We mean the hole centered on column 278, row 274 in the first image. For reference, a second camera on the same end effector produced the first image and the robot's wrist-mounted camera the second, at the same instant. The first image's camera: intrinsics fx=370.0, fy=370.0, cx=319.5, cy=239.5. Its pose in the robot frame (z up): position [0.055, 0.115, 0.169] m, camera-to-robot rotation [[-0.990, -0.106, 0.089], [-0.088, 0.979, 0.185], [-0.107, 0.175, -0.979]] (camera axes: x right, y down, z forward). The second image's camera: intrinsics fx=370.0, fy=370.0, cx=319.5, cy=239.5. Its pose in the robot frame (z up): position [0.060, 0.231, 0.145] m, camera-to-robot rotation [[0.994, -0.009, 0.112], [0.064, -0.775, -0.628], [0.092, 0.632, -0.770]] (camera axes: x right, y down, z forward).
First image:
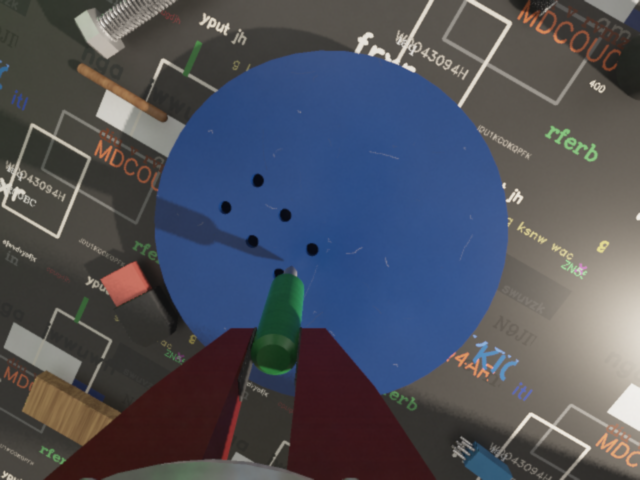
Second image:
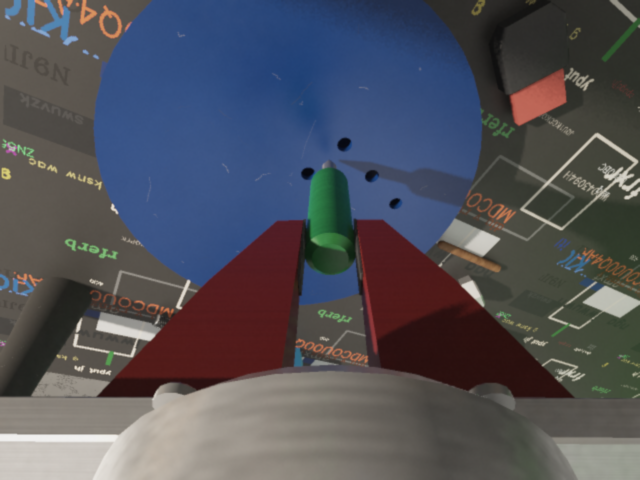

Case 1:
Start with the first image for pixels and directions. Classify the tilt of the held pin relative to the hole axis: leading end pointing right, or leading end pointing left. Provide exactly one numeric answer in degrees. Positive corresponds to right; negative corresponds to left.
-6.1

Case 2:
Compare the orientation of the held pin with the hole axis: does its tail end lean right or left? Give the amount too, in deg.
6.1 degrees right

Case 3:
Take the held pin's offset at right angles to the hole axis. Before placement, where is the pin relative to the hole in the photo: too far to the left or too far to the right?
It's too far to the right.

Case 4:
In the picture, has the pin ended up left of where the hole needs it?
No

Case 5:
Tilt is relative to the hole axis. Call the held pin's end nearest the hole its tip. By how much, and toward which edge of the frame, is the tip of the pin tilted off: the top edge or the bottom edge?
7.1° toward the top edge

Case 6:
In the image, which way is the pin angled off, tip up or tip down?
Tip up

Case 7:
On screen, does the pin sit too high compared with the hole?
Yes

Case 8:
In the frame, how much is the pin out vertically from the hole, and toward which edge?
5.1 mm, toward the top edge
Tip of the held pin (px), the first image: [291, 266]
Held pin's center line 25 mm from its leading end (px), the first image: [287, 288]
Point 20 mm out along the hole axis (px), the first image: [268, 287]
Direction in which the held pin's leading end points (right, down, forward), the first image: [0.00, -0.30, 0.96]
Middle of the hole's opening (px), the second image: [344, 144]
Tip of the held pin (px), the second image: [329, 160]
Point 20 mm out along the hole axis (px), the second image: [352, 167]
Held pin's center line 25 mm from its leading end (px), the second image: [329, 184]
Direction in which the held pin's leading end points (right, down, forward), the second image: [0.02, -0.54, 0.84]
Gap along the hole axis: 0.0031 m
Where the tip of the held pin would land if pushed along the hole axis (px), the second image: [328, 157]
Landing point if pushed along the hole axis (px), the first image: [293, 264]
